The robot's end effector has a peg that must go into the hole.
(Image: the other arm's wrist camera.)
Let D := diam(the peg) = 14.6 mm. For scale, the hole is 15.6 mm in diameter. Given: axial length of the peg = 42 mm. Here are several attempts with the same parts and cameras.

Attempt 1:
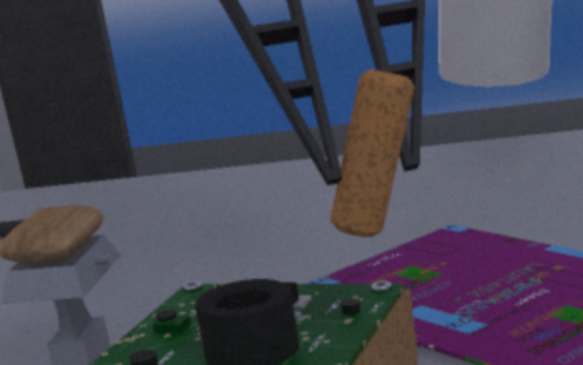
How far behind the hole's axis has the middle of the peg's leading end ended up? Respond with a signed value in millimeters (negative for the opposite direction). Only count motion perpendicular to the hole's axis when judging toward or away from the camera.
2.9
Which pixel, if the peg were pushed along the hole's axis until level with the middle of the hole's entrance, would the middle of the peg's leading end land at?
(360, 275)
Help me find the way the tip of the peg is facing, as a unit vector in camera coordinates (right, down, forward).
[-0.19, 0.93, 0.31]

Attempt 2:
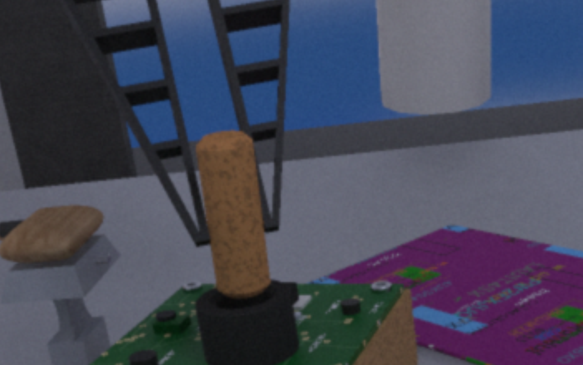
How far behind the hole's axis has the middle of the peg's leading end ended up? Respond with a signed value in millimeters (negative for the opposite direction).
-2.7
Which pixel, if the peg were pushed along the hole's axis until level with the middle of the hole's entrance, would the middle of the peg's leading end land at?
(246, 298)
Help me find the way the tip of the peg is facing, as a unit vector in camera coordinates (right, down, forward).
[0.10, 0.91, 0.41]

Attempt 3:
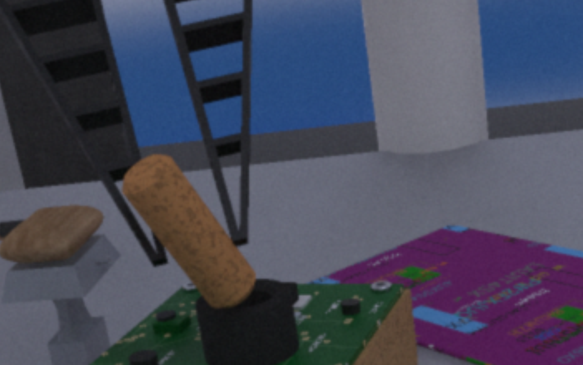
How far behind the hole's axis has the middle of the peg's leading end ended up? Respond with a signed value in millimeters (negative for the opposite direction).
-10.6
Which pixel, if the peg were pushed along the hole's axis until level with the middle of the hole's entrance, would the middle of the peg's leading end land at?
(239, 310)
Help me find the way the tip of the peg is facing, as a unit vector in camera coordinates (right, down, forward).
[0.50, 0.69, 0.53]

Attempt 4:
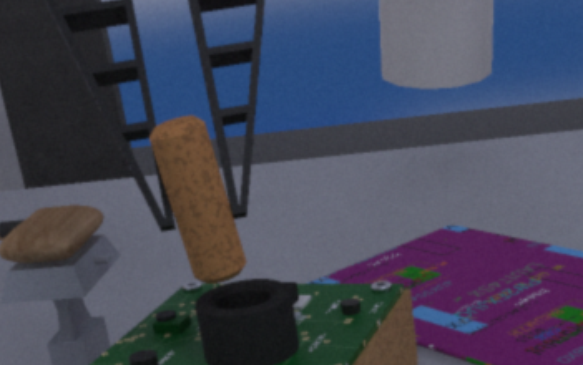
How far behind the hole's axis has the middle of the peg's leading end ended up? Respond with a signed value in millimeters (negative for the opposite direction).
-2.9
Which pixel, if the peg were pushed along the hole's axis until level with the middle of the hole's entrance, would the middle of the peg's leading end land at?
(227, 302)
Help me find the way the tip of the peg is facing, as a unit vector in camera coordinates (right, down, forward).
[0.25, 0.88, 0.40]

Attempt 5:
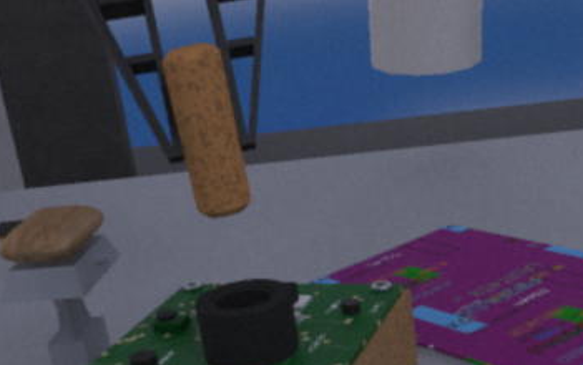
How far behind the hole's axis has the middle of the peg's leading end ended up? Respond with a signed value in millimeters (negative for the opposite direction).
-1.7
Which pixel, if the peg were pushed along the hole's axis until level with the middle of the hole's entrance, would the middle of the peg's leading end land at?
(241, 298)
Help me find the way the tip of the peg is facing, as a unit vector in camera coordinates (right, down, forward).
[0.18, 0.90, 0.39]

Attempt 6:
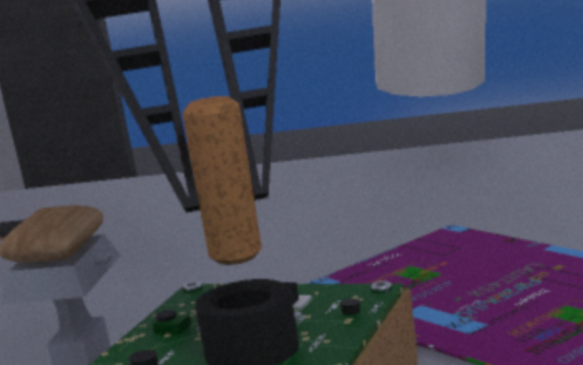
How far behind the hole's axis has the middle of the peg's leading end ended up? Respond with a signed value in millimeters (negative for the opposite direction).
0.0
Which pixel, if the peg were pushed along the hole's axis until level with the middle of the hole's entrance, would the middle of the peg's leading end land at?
(242, 295)
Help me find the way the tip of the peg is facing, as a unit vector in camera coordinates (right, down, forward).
[0.13, 0.91, 0.39]

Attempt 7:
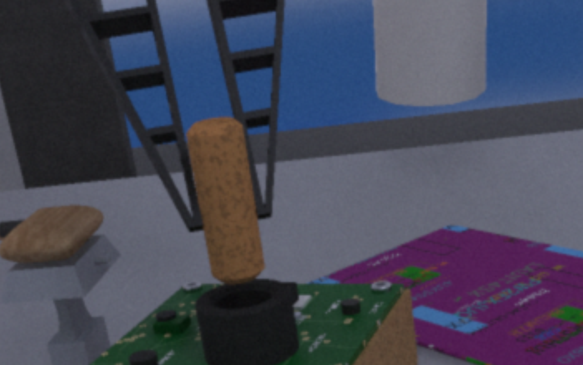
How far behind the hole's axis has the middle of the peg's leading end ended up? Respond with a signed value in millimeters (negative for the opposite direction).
-0.2
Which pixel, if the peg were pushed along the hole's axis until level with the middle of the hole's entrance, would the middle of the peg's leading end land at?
(242, 296)
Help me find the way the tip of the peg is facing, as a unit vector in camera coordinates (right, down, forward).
[0.13, 0.91, 0.39]

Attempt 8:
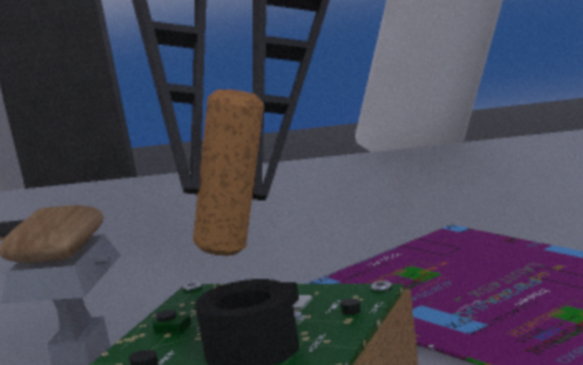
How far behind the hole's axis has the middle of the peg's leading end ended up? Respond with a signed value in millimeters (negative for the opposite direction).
4.8
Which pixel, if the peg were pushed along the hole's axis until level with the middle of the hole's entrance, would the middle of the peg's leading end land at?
(226, 292)
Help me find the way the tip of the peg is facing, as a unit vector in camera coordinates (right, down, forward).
[-0.14, 0.93, 0.34]
